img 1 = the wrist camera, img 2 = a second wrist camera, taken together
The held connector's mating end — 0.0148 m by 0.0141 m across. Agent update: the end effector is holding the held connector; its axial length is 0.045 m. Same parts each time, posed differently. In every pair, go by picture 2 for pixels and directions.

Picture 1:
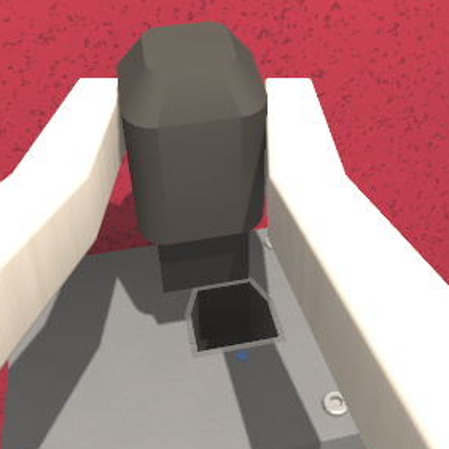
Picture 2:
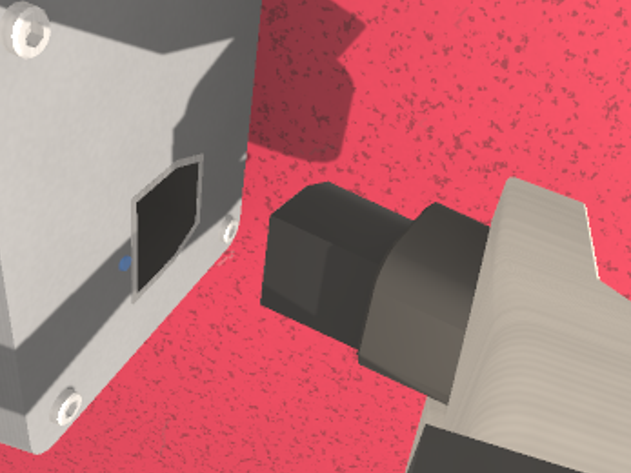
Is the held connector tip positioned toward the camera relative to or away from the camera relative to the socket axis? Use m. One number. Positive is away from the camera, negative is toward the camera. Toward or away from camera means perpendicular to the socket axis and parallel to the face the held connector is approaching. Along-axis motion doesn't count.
-0.0035
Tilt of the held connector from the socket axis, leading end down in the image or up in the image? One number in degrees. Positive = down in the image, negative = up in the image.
-4.1

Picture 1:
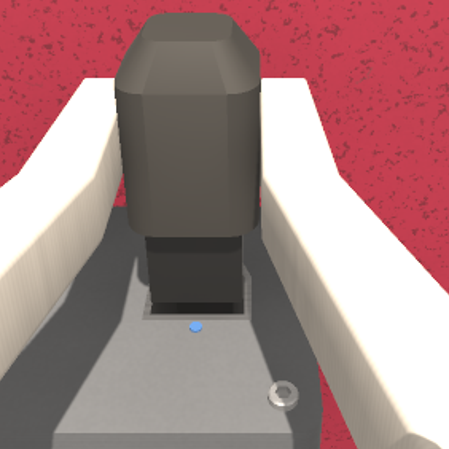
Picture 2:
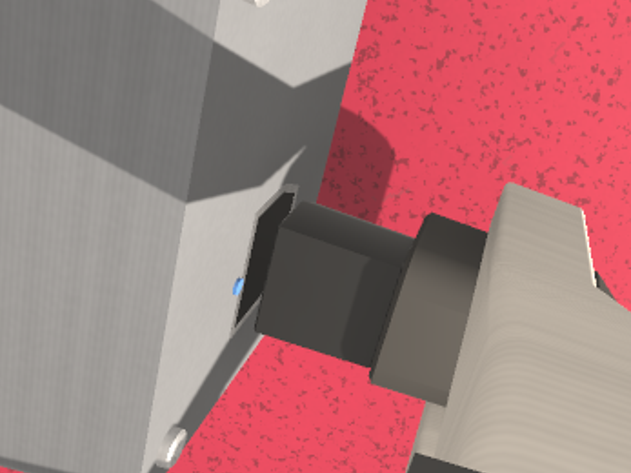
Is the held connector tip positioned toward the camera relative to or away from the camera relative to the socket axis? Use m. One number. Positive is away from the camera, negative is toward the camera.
0.0000
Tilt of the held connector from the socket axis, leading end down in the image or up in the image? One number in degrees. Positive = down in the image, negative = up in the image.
0.0

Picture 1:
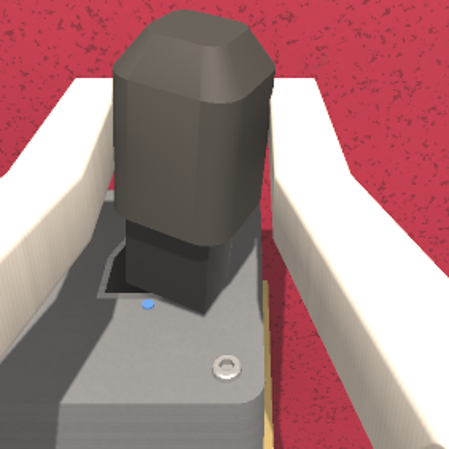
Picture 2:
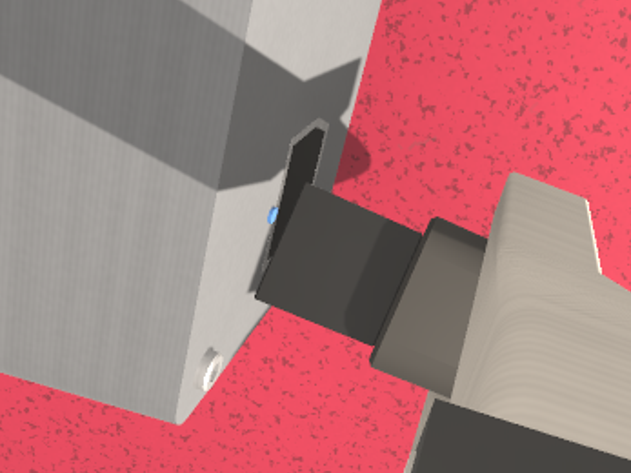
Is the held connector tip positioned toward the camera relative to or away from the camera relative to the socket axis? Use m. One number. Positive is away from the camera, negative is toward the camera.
-0.0010
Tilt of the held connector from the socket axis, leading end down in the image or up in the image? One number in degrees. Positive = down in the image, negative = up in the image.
-4.4

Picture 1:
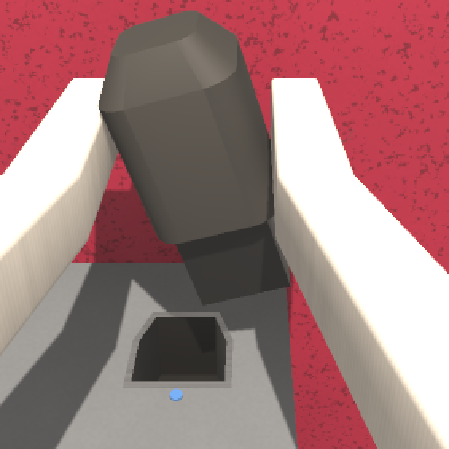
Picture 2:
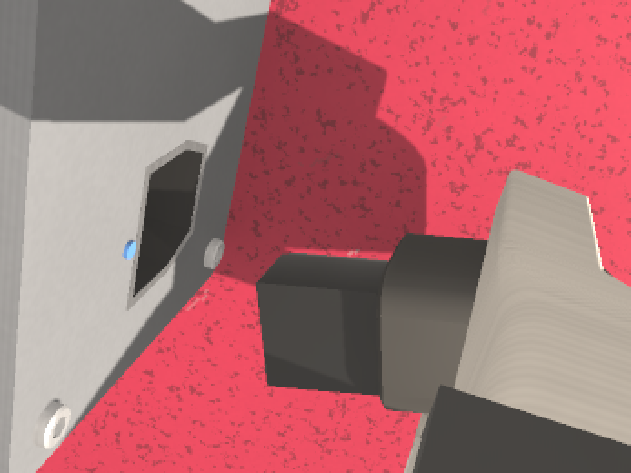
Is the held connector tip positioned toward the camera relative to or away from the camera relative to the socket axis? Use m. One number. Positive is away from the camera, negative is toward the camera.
0.0100
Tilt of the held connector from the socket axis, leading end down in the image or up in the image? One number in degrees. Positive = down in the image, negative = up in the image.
12.7
